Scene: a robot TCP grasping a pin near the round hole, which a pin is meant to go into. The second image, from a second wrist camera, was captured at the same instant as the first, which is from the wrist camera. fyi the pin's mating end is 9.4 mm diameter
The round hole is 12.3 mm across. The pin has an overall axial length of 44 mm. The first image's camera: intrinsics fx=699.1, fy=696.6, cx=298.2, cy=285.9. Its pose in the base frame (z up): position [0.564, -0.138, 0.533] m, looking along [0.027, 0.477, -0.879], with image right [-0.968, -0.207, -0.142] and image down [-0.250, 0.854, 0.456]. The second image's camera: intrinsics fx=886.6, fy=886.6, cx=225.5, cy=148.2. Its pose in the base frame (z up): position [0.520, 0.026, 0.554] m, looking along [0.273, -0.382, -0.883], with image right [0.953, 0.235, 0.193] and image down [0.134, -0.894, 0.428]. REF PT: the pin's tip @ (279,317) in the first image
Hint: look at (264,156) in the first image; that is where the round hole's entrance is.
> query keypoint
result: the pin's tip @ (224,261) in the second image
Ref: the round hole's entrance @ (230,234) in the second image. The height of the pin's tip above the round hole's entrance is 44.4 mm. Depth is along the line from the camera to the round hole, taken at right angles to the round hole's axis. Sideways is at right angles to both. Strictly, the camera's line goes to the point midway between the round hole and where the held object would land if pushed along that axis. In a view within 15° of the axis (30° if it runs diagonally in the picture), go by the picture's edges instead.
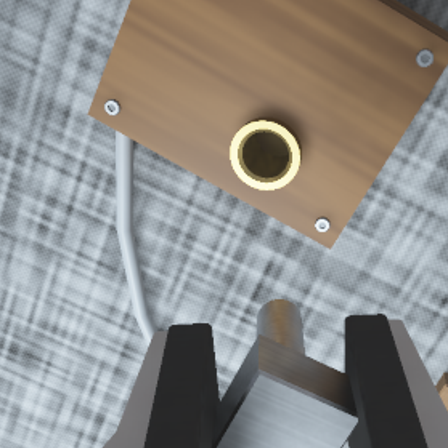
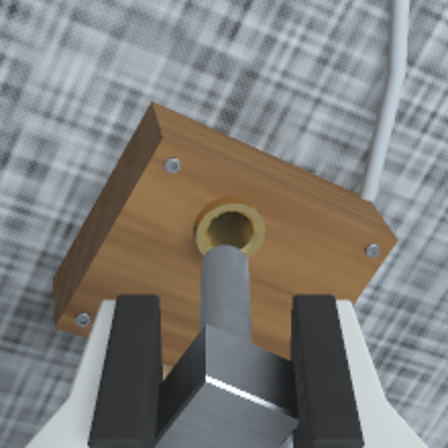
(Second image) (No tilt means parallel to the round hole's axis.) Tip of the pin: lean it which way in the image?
Left
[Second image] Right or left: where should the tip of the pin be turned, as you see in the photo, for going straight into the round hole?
left
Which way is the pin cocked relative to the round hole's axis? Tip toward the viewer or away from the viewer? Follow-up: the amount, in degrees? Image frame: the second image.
Toward, 1°
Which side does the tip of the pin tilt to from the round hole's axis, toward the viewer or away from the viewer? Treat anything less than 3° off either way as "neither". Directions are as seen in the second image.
neither
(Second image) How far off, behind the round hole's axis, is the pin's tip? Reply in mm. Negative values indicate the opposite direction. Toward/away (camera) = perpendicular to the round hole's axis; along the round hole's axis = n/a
-23.6
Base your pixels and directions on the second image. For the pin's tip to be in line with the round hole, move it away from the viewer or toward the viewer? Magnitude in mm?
Away, 23.6 mm
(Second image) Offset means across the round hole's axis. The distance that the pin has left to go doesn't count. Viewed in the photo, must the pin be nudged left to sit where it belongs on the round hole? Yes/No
No
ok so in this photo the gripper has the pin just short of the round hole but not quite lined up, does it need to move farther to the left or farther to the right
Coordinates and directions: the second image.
farther to the right
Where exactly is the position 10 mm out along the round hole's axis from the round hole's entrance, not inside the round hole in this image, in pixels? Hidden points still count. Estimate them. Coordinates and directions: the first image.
(257,168)
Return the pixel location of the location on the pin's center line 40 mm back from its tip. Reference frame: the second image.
(226,415)
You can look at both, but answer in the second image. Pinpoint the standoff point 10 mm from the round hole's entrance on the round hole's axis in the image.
(239,255)
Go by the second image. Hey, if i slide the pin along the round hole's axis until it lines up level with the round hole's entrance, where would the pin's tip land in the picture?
(189,162)
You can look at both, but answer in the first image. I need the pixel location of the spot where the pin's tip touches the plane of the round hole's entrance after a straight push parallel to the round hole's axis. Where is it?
(306,235)
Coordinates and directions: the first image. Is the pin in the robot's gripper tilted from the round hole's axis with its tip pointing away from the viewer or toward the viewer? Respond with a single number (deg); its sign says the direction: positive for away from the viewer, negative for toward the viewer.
+9
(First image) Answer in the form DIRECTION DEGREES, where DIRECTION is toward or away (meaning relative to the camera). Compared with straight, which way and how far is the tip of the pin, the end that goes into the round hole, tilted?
away 9
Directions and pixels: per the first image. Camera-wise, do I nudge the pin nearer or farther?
nearer
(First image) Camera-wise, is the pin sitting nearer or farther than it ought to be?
farther
